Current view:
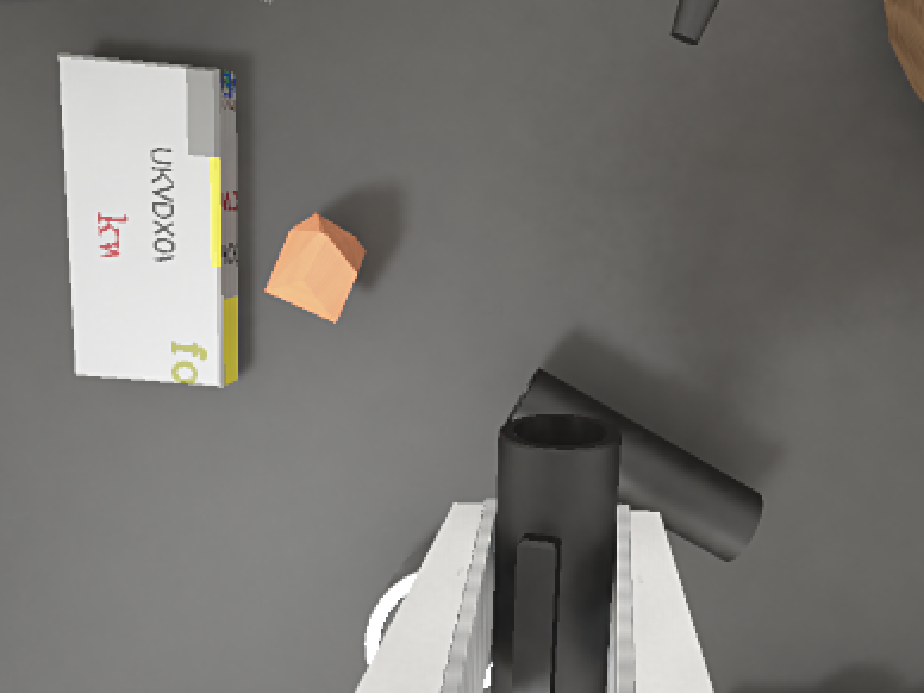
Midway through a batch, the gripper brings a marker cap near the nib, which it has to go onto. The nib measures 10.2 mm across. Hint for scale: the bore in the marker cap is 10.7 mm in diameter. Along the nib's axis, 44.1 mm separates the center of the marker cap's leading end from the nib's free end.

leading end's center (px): (560, 430)
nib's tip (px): (684, 39)
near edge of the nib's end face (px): (685, 35)
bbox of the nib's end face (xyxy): [670, 32, 697, 45]
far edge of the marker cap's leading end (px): (566, 413)
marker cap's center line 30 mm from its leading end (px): (549, 671)
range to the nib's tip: 8.0 cm
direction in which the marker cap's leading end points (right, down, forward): [0.06, -0.99, -0.16]
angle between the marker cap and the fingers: 71°
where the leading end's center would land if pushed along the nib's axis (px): (705, 45)
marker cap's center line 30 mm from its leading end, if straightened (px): (476, 653)
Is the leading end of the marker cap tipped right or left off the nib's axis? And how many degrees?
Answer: left, 17°
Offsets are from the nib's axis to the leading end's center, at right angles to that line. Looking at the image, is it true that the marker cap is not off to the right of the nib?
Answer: No
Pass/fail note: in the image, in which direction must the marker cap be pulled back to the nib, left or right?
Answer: Left
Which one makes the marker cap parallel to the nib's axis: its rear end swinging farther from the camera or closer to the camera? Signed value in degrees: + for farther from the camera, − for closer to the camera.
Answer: 1
